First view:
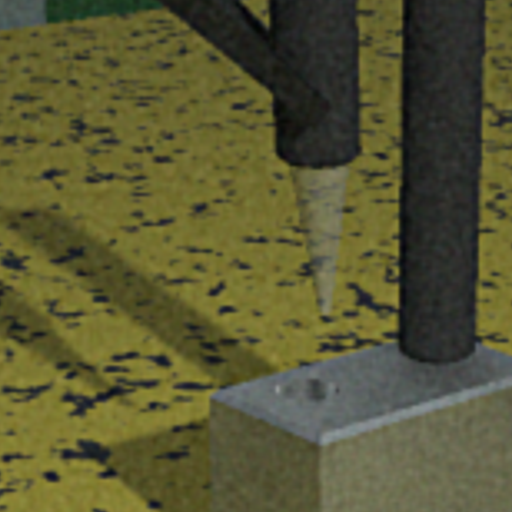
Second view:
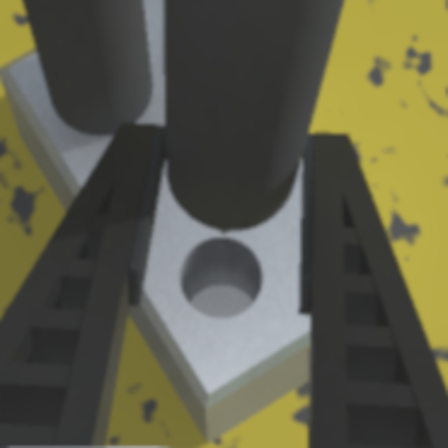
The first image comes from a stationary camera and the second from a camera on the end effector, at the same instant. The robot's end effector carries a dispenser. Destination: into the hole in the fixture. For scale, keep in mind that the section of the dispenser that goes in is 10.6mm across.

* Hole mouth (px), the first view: (307, 389)
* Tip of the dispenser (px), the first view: (324, 311)
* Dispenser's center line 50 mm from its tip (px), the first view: (314, 32)
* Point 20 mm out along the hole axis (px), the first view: (306, 284)
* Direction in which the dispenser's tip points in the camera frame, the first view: [-0.02, 0.86, 0.51]
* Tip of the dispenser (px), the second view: (223, 226)
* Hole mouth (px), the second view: (221, 277)
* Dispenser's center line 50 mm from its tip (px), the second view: (238, 113)
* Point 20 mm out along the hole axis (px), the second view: (220, 239)
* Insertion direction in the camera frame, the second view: [0.01, 0.38, 0.93]
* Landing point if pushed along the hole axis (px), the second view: (224, 255)
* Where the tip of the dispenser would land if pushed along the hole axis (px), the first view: (324, 389)

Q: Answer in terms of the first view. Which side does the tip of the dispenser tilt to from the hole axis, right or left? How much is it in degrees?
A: Right, 2°

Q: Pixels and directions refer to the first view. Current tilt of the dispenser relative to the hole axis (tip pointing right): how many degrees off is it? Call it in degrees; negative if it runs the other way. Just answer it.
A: 2

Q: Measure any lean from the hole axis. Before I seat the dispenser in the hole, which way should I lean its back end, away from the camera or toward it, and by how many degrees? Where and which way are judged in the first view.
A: Away from the camera, by 2 degrees.

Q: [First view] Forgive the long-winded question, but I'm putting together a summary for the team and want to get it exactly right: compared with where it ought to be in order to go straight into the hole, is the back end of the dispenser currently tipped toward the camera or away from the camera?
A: Toward

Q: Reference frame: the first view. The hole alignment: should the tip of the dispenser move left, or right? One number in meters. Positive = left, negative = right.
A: 0.0031

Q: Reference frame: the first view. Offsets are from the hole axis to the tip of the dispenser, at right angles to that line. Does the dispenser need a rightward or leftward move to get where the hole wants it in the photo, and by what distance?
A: Leftward, 3.1 mm

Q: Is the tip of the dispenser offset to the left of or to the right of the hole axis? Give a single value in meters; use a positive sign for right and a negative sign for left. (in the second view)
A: 0.0004

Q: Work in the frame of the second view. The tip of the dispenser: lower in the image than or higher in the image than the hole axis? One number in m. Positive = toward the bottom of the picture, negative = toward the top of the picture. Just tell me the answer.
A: -0.0031
